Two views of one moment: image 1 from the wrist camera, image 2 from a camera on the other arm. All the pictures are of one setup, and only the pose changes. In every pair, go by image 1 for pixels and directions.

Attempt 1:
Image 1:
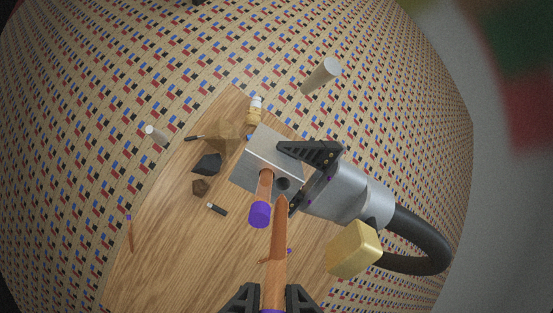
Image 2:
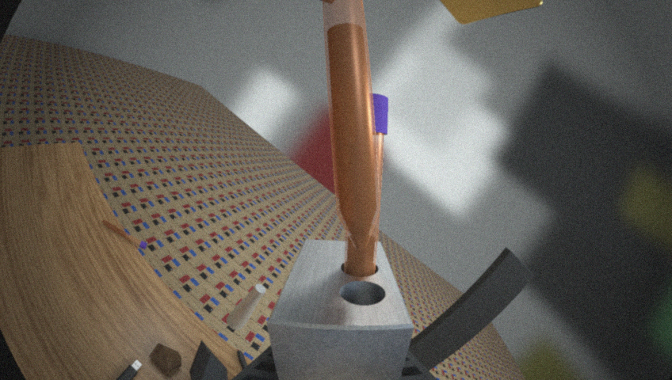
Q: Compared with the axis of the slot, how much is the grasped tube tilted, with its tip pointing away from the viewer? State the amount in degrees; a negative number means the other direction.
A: -6
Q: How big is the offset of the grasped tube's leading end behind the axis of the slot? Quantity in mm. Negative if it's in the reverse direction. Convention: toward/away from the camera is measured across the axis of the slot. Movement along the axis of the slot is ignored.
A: 1.5
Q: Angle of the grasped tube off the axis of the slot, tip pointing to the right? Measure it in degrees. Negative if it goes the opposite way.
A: 2
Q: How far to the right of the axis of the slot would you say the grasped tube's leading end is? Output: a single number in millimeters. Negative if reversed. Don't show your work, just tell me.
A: -0.2
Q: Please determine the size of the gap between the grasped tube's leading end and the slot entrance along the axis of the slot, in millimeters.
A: 13.4

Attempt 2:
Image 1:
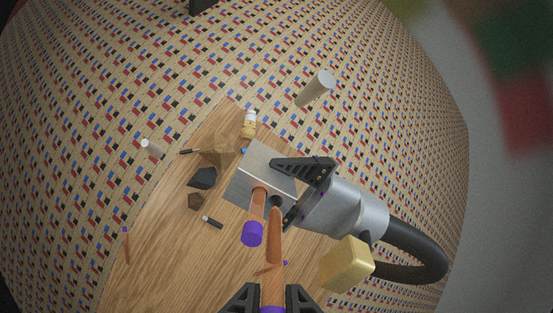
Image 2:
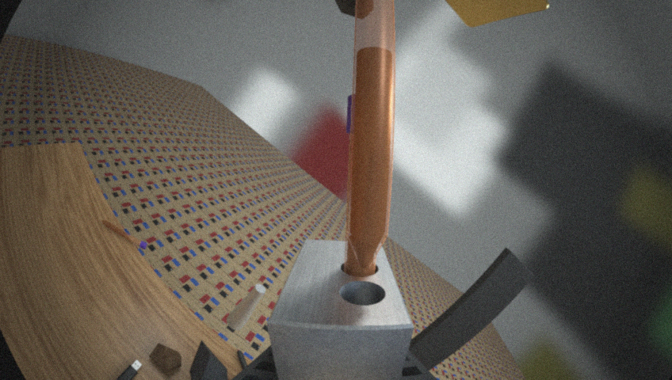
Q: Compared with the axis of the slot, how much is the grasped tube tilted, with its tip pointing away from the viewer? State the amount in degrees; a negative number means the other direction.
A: 0
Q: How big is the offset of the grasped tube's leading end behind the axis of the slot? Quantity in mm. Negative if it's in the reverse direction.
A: 0.0
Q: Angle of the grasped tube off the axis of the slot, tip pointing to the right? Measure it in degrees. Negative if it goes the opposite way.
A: 0
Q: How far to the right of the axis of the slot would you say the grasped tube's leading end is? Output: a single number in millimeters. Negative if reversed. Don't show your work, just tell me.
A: 0.0
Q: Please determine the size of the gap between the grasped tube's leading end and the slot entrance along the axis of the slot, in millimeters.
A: 8.0

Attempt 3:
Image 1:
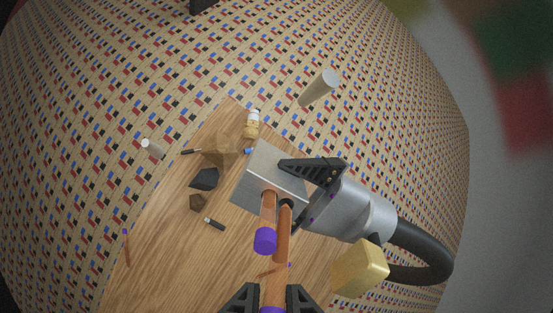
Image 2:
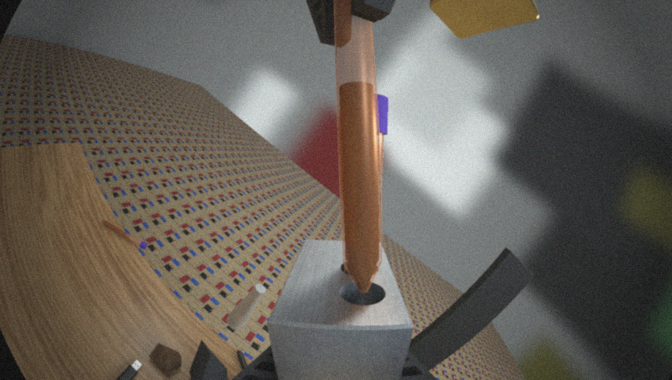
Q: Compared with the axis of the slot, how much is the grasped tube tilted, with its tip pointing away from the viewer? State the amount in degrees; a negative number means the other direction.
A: -2
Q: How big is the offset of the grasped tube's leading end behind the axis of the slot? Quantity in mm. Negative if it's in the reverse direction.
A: -0.2
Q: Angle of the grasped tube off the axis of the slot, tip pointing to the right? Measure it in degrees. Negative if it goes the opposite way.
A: 5
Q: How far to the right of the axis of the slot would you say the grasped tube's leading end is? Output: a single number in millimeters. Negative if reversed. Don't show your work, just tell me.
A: -0.2
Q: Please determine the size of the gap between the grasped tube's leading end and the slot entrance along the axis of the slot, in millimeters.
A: 0.3
